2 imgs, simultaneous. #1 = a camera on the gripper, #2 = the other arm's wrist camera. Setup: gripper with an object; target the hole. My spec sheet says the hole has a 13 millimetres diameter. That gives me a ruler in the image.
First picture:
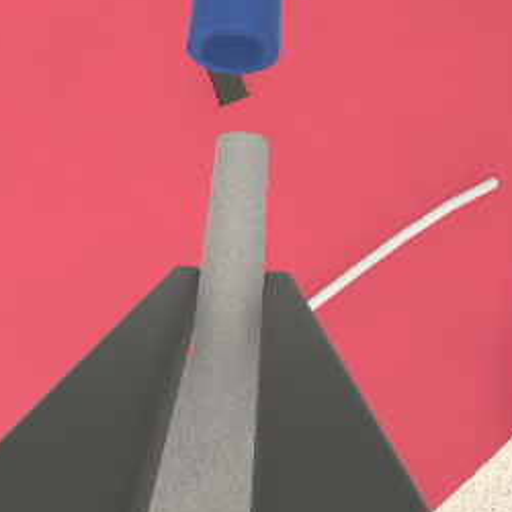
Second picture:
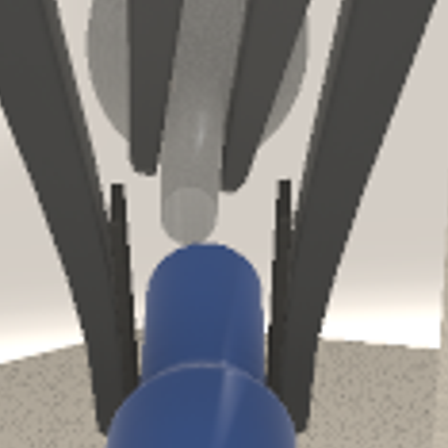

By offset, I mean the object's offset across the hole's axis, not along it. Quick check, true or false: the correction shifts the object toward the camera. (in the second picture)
False
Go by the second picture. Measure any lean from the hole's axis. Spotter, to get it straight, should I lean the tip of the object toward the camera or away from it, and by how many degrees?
Away from the camera, 3°
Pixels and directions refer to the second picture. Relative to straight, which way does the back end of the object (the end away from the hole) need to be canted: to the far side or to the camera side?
Camera side
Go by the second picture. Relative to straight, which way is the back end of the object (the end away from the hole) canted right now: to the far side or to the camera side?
Far side
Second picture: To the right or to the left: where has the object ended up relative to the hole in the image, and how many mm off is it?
To the left, 2.8 mm
